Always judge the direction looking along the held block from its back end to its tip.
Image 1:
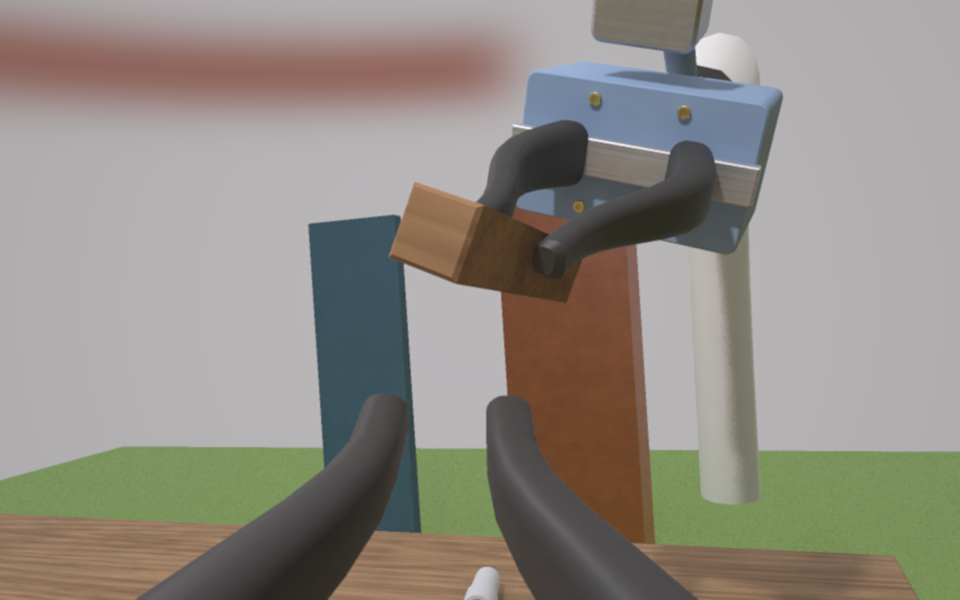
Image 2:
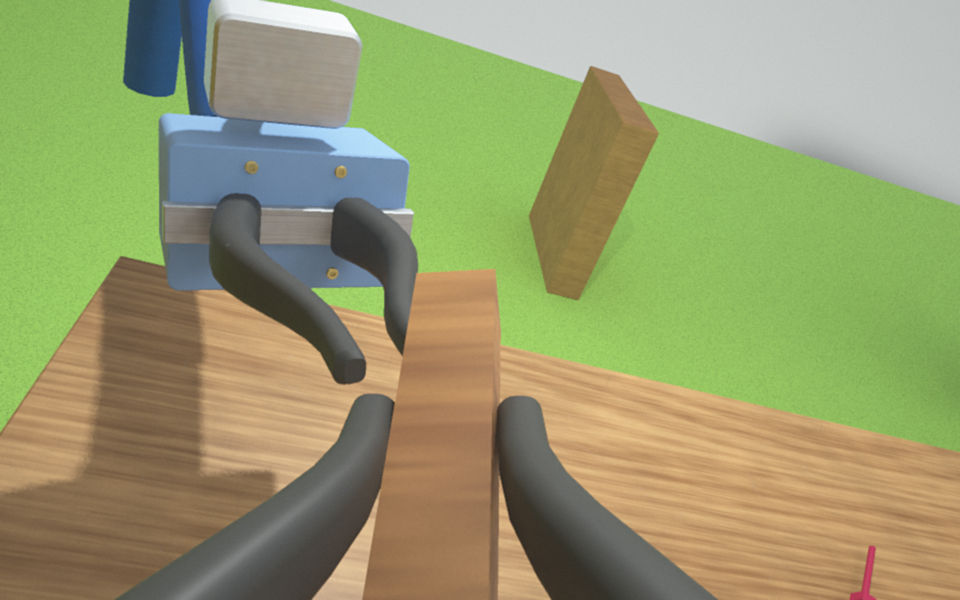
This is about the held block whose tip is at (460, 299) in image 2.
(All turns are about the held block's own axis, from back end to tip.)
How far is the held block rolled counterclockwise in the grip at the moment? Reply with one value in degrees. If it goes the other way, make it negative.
+6
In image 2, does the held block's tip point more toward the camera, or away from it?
away
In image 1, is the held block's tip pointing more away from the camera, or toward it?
toward
